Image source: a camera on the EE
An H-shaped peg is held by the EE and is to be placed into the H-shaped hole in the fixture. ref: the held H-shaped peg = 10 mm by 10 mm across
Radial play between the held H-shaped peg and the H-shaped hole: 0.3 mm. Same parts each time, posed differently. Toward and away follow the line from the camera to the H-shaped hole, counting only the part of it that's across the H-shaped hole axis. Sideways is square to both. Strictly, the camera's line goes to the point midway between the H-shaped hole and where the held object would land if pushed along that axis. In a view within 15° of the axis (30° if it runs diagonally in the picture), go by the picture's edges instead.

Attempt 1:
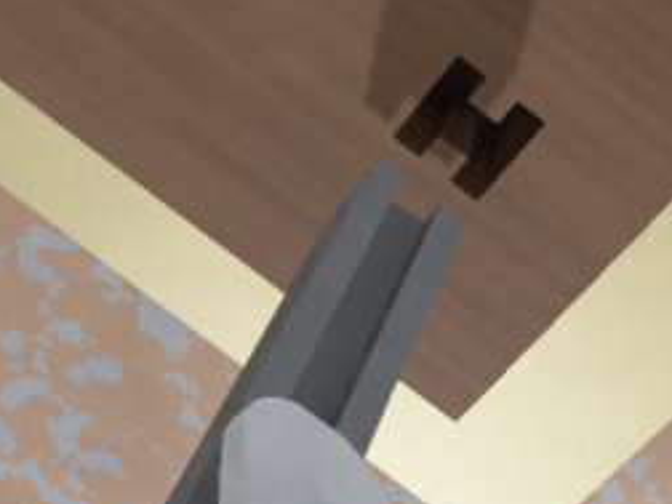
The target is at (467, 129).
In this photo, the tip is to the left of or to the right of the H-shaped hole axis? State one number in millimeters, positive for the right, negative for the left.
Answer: -3
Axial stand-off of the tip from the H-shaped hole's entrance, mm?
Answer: 10 mm

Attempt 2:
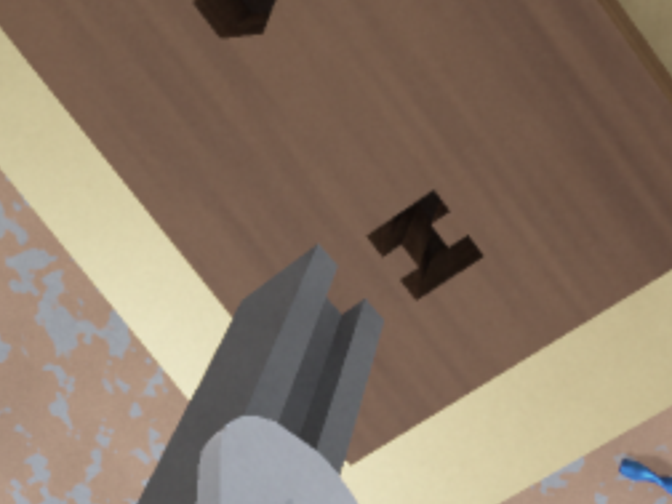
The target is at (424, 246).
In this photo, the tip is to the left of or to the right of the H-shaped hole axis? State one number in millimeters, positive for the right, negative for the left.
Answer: -8
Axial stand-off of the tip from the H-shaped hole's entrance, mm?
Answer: 41 mm

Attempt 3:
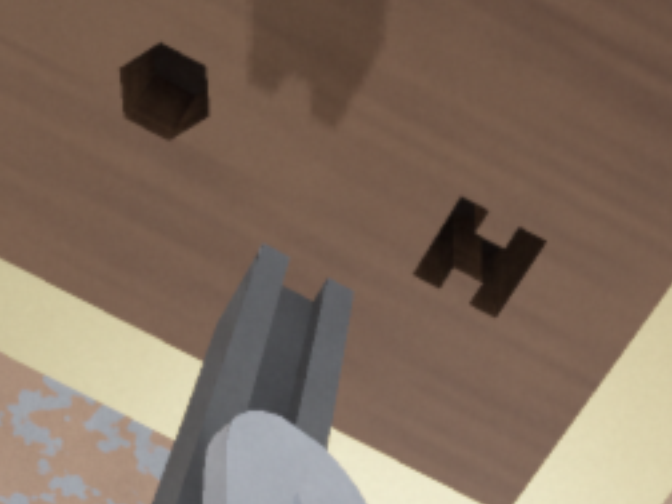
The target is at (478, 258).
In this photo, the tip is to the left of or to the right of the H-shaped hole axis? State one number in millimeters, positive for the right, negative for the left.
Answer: -19
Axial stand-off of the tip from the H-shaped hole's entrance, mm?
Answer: 19 mm

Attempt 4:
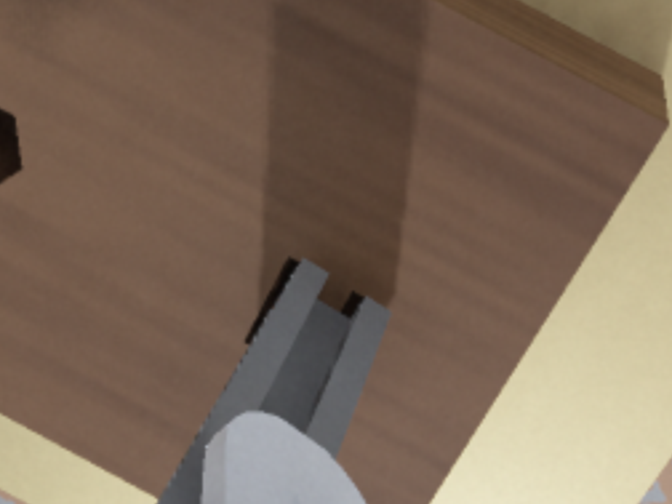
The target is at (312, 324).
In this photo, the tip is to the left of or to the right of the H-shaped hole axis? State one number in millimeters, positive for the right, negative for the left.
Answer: 1
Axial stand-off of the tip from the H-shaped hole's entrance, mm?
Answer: 1 mm
